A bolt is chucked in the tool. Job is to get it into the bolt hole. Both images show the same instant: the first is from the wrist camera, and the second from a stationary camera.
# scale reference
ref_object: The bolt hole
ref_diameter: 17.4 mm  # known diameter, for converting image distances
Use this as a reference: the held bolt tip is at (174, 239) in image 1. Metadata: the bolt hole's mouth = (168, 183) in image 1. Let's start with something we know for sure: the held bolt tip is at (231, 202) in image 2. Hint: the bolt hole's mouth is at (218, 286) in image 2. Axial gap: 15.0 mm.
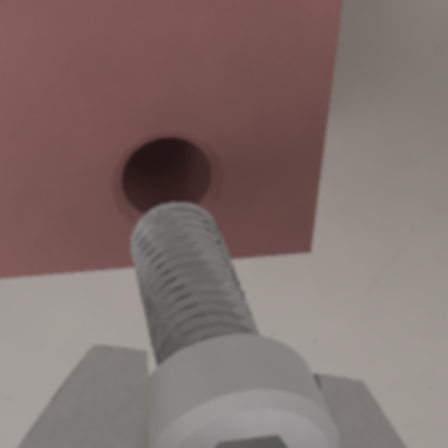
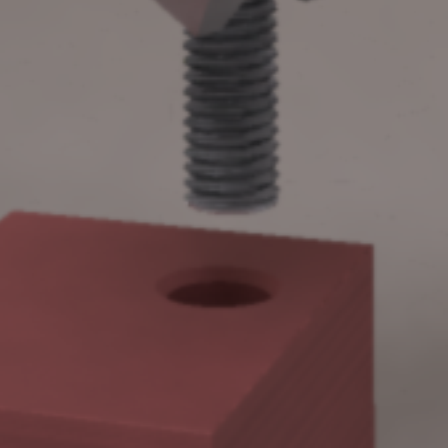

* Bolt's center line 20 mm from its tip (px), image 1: (195, 307)
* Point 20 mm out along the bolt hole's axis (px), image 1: (186, 240)
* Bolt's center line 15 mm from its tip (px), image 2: (230, 113)
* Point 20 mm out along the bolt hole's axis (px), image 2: (217, 168)
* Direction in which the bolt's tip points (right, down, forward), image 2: [0.01, 1.00, 0.09]
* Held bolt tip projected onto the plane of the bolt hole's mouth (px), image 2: (232, 290)
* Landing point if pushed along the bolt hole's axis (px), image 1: (161, 197)
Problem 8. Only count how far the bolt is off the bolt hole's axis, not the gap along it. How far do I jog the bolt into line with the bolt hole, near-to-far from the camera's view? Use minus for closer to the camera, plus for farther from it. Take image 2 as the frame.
+2.1 mm
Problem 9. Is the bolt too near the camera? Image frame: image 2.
Yes
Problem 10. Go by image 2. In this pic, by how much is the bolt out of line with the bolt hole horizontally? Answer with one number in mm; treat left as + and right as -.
-2.3 mm
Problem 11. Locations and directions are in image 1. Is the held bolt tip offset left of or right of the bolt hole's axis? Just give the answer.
Left
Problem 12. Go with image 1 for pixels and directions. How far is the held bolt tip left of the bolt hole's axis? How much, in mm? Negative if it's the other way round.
2.0
